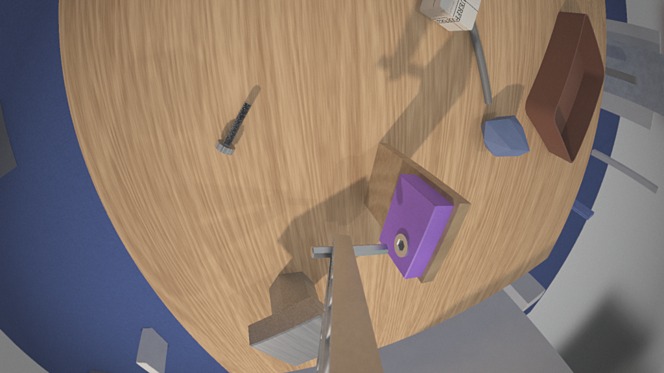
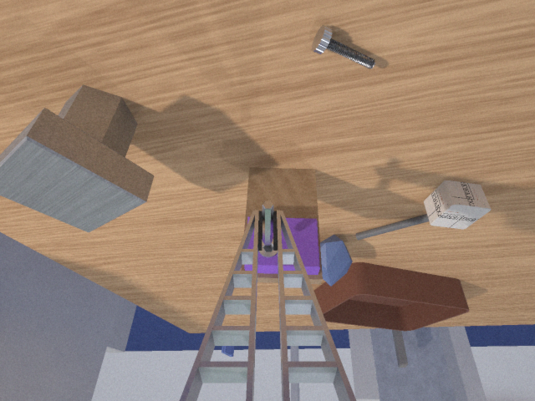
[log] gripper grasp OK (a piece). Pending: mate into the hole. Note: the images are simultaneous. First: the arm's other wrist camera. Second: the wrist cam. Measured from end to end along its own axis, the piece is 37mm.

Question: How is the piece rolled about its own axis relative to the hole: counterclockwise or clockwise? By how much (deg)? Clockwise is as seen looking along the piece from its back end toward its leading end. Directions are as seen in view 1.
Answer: 2° counterclockwise
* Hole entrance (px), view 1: [400, 245]
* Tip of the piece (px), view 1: [386, 248]
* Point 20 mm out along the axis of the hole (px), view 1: [364, 248]
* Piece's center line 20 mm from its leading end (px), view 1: [347, 251]
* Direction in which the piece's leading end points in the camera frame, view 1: [0.95, 0.04, 0.32]
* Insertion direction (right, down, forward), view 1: [0.95, 0.03, 0.32]
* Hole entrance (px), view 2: [268, 247]
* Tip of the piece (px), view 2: [267, 241]
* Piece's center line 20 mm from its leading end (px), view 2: [267, 223]
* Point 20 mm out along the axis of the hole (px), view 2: [268, 230]
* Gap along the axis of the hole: 8.5 mm
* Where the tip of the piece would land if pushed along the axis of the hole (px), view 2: [267, 248]
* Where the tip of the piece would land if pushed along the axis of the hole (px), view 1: [400, 247]
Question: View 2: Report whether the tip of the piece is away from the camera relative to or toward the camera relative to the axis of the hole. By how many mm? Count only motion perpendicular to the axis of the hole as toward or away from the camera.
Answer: 0.8 mm toward
